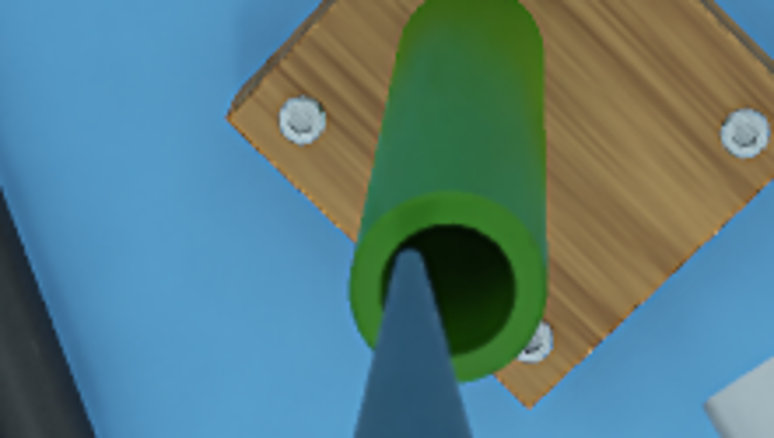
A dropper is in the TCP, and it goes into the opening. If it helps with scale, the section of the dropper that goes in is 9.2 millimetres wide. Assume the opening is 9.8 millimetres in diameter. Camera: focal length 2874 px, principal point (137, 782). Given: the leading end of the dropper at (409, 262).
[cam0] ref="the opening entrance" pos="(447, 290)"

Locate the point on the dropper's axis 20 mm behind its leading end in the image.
(410, 356)
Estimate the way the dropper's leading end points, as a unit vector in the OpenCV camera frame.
[0.08, -0.47, 0.88]
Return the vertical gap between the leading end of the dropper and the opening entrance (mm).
0.2
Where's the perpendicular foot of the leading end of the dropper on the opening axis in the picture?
(447, 291)
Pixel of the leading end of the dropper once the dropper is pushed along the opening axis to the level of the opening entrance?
(409, 261)
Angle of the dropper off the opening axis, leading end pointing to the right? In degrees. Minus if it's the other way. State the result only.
-2.8
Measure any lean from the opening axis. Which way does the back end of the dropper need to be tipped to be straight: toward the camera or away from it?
The back end needs to be tipped toward the camera.
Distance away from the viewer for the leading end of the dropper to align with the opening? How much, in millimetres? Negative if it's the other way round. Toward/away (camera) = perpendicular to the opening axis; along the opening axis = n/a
1.8
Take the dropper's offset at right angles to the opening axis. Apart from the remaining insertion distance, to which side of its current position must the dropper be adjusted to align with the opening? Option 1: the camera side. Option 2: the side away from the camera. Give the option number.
2
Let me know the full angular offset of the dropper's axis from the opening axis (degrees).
3.6
